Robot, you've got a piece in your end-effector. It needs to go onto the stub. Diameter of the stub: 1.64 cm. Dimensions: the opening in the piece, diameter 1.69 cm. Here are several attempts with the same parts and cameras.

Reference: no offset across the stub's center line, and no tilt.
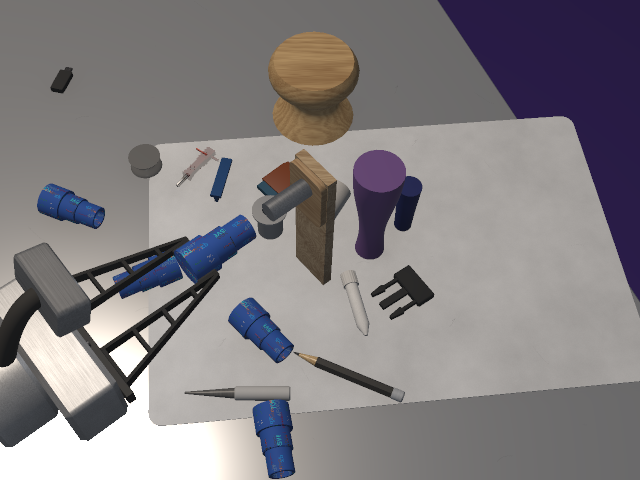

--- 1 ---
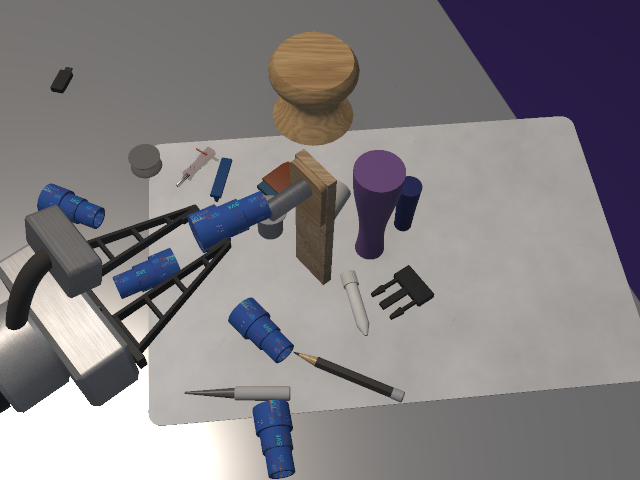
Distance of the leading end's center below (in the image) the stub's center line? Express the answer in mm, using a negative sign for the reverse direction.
-6.7
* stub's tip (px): (268, 212)
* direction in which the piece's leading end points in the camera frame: [0.88, -0.40, 0.25]

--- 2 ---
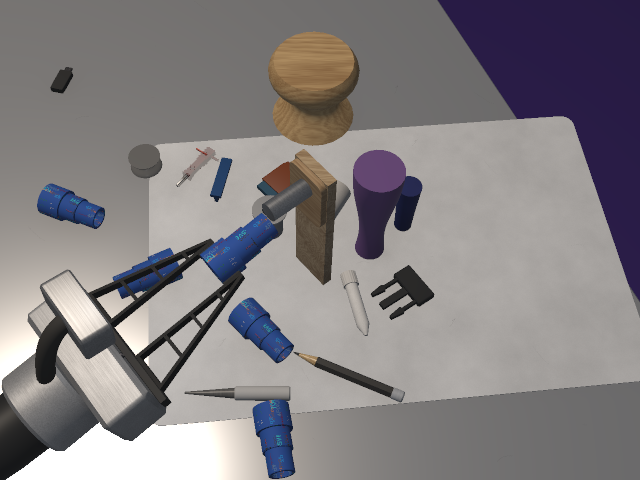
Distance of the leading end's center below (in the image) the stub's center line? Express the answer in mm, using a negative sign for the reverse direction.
8.0
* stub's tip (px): (268, 212)
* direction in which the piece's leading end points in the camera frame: [0.76, -0.63, 0.17]

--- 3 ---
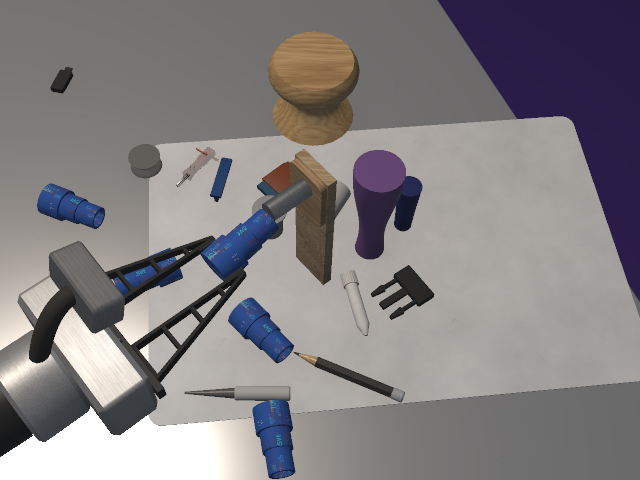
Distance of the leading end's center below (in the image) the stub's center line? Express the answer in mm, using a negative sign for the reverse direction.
4.8
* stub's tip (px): (268, 212)
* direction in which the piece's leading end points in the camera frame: [0.72, -0.65, 0.24]

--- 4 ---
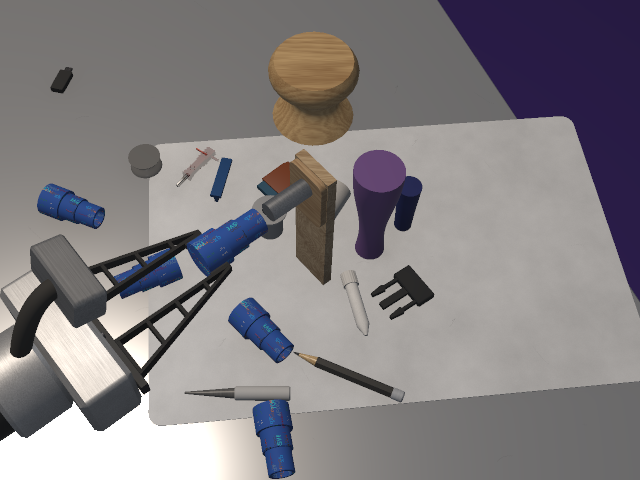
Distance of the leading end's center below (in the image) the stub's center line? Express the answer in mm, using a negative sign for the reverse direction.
1.2
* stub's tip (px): (268, 212)
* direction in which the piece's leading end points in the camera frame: [0.76, -0.53, 0.37]

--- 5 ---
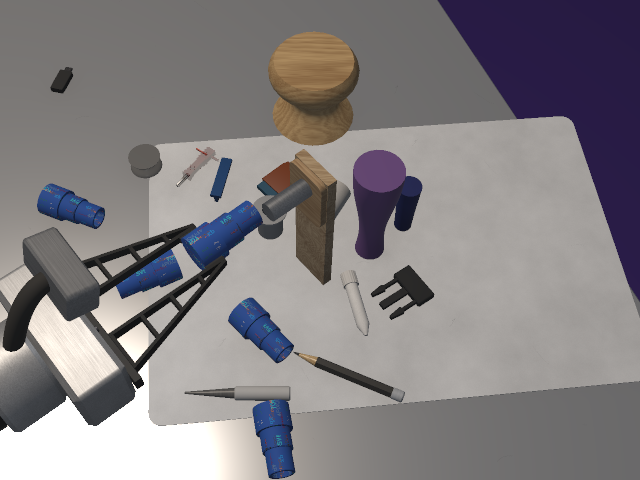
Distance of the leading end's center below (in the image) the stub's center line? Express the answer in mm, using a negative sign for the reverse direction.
-6.5
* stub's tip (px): (268, 212)
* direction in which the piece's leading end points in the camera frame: [0.76, -0.57, 0.32]

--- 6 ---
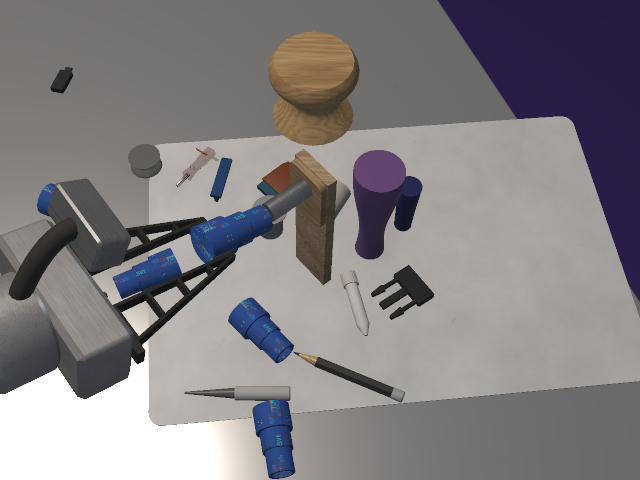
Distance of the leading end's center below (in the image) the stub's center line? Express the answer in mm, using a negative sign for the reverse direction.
1.8
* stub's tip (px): (268, 212)
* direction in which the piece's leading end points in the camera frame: [0.76, -0.37, 0.54]
